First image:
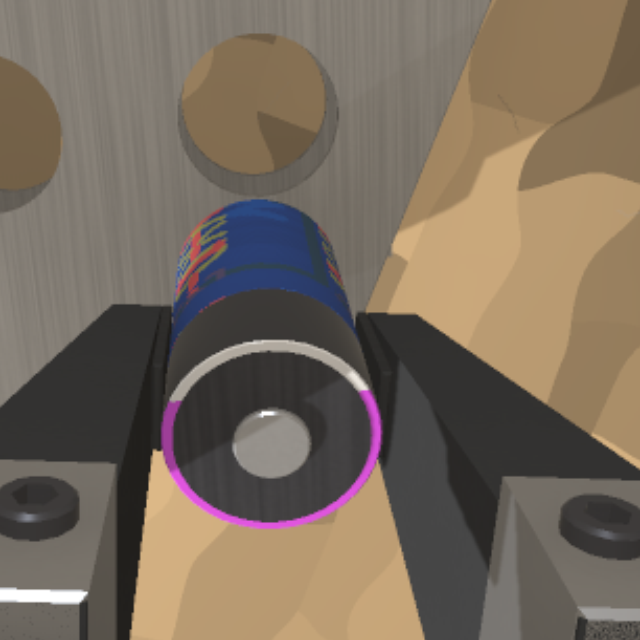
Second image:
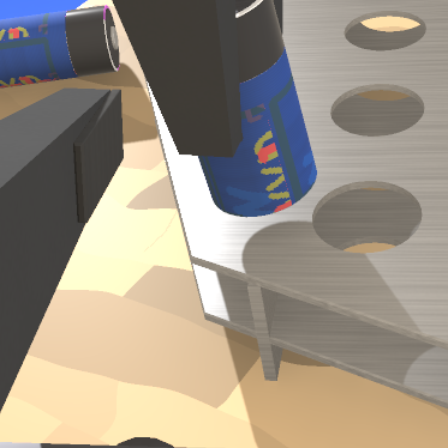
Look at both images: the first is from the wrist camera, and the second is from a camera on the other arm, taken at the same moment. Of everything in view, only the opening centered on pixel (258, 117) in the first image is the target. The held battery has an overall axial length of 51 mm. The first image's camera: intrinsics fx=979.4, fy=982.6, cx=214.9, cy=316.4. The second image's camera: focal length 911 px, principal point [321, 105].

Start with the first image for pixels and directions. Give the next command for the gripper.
Tilt the held battery's rear end 6 degrees up in the image, pivoting on its tip. Move the held battery 24 mm up in the image. Then push it straight in.
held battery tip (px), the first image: [257, 274]
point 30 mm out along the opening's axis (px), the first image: [266, 146]
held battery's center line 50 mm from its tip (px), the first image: [271, 440]
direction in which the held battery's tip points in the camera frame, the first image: [0.00, -0.43, 0.90]
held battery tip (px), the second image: [264, 182]
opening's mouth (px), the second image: [366, 215]
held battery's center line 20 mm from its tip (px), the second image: [243, 114]
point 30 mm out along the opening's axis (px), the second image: [358, 112]
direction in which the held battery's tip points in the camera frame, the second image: [0.20, 0.83, 0.53]
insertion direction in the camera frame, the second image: [0.09, 0.83, 0.55]
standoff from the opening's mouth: 9 mm
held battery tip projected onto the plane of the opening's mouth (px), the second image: [268, 210]
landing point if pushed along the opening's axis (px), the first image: [255, 260]
